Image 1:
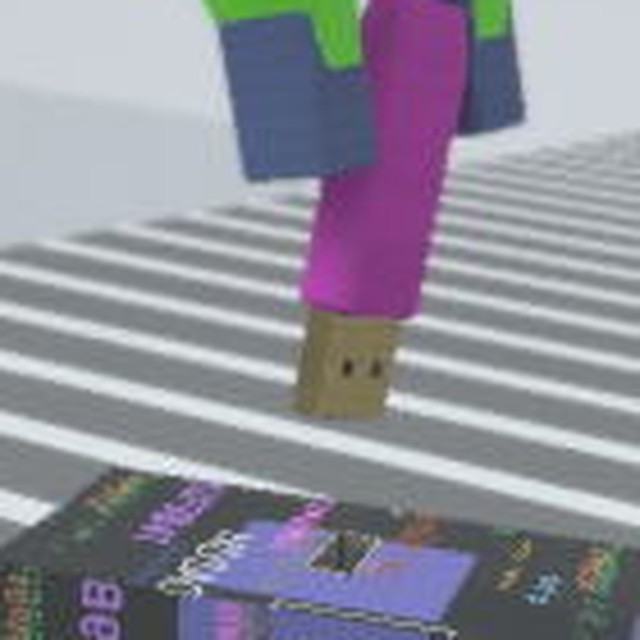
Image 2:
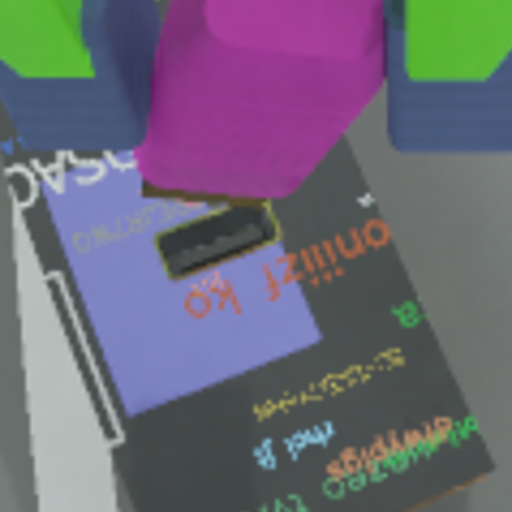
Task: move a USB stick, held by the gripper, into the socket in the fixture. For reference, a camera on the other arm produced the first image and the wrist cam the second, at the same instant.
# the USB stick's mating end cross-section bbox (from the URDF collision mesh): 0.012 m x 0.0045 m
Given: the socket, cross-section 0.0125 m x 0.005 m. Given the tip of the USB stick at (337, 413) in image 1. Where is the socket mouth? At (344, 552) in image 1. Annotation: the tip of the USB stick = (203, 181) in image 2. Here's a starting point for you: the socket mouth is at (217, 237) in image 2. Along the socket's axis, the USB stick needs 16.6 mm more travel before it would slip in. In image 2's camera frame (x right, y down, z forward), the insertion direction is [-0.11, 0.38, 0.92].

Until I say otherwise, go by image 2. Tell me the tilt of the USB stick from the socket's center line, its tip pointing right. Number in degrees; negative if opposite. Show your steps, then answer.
Tip at (203, 181)
30 mm back along its center line: (252, 88)
If it were straight, that would be at (183, 78)
The difference has a component of 68.5 px right
At about 13.29 px/mm, that's 68.5 / 13.29 = 5.2 mm
Its top leans asin(5.2 / 30) = 10° that way, so its tip points left
Answer: -10

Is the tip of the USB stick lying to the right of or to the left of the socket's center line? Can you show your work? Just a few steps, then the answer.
Tip at (203, 181), socket at (217, 237)
Gap along the axis ≈ 16.6 mm
Pushed straight in, it lands at (210, 219)
Its miss has a component of 7.4 px left
Scale that way ≈ 9.11 px/mm
Offset = 7.4 / 9.11 = 0.8 mm
Answer: Left

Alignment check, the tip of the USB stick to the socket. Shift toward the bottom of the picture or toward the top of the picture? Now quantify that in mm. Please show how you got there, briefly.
Tip at (203, 181), socket at (217, 237)
Gap along the axis ≈ 16.6 mm
Pushed straight in, it lands at (210, 219)
Its miss has a component of 17.8 px toward the top of the picture
Scale that way ≈ 8.89 px/mm
Offset = 17.8 / 8.89 = 2.0 mm
Answer: Down, 2.0 mm

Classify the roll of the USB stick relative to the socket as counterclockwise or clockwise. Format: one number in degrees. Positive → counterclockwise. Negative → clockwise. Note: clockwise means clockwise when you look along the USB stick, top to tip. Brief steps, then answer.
Across its tip, its midline runs from (141, 174) to (263, 186)
Matched to the socket, that would run from (145, 200) to (259, 161)
So it's rolled about 25° clockwise
Answer: -25
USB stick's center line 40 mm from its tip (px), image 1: (406, 62)
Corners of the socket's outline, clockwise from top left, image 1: (338, 532), (378, 539), (351, 574), (308, 567)
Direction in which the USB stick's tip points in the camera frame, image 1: [-0.20, 0.97, 0.16]
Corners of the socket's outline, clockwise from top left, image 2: (155, 237), (261, 196), (278, 237), (172, 279)
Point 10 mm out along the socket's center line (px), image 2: (213, 216)
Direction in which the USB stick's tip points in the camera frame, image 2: [-0.28, 0.36, 0.89]
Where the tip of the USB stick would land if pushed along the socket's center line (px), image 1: (327, 549)
